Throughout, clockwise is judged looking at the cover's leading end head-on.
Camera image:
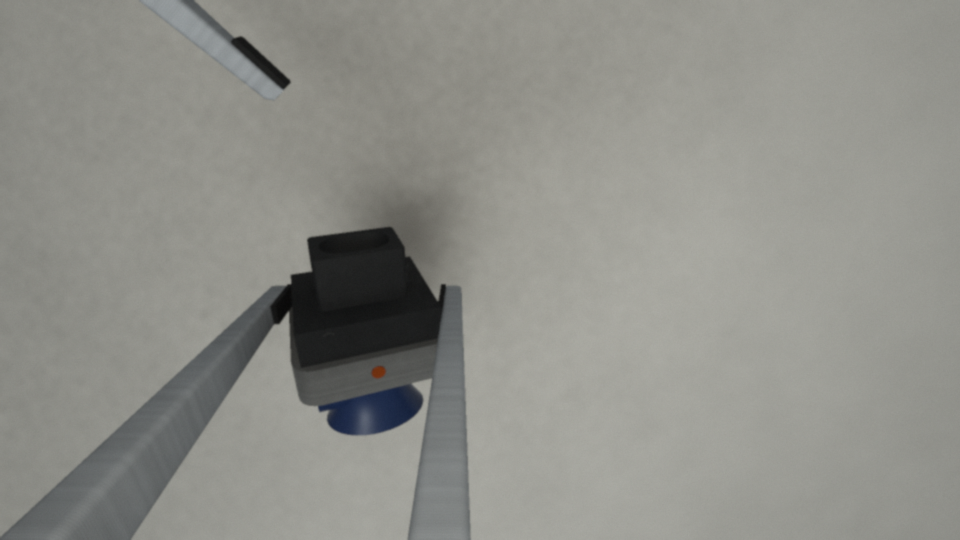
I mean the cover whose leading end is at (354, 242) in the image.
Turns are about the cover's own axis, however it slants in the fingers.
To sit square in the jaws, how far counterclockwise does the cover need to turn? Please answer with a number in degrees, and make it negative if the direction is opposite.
-21
